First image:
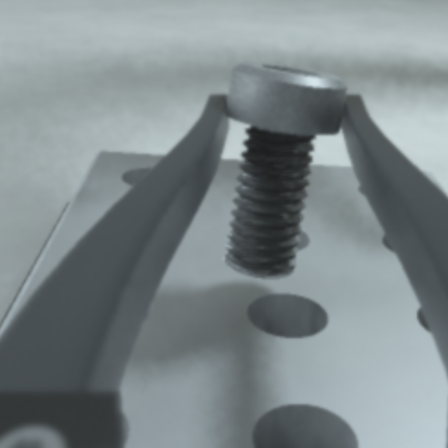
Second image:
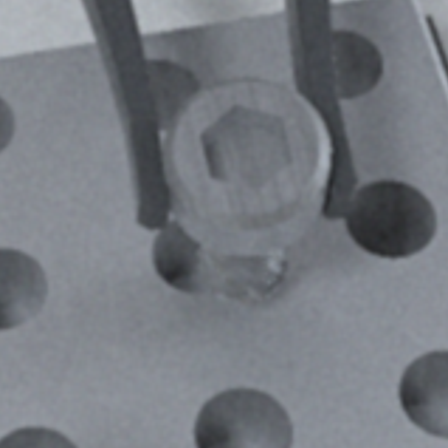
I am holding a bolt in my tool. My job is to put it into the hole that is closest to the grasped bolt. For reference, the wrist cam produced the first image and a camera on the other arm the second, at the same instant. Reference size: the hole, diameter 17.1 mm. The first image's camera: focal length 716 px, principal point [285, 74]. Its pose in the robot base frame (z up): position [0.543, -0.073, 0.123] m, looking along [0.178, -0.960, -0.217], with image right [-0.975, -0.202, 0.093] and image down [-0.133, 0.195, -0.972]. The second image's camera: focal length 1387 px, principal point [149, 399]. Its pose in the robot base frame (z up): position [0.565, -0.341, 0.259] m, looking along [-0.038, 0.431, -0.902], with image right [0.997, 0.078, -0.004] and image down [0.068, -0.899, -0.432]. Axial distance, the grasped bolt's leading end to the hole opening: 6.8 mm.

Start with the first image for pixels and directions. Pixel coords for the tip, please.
[259, 265]
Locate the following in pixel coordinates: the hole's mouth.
[287, 314]
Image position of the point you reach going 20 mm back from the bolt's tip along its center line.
[273, 176]
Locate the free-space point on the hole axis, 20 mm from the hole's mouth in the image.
[297, 226]
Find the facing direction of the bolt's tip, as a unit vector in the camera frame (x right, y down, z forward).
[-0.16, 0.98, 0.08]
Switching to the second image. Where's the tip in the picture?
[243, 263]
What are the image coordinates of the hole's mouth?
[197, 253]
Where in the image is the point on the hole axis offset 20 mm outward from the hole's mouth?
[201, 190]
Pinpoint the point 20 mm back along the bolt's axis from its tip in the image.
[244, 215]
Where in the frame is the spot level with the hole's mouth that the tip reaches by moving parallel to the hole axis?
[241, 283]
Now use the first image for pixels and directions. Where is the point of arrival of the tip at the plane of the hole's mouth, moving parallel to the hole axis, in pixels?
[256, 293]
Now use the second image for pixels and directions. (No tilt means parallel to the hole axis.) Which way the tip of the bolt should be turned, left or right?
It should be turned to the left.
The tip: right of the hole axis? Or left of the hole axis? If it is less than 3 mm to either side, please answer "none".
Right
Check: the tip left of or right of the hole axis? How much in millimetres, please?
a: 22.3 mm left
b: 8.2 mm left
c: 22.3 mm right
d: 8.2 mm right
d
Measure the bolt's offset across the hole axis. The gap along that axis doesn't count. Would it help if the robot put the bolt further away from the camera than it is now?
Yes
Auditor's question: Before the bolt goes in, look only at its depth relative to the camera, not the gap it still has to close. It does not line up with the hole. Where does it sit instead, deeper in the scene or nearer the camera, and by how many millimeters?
Nearer the camera, 5.6 mm
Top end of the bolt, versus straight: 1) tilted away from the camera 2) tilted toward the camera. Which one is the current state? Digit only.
2
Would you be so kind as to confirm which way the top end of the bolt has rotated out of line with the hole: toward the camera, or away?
Toward
